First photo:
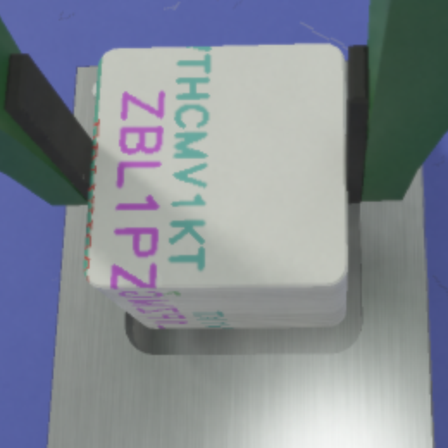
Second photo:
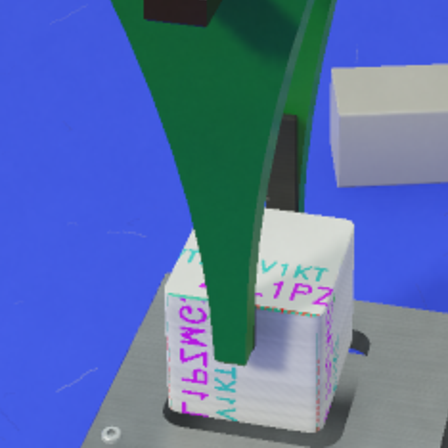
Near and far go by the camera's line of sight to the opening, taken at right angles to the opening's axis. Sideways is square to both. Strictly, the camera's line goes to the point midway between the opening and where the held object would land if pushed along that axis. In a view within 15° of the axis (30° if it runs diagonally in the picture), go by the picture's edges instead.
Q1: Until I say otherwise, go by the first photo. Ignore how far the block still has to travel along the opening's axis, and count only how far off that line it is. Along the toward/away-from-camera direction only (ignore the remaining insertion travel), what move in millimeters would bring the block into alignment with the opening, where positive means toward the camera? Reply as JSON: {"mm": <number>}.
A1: {"mm": 1.3}
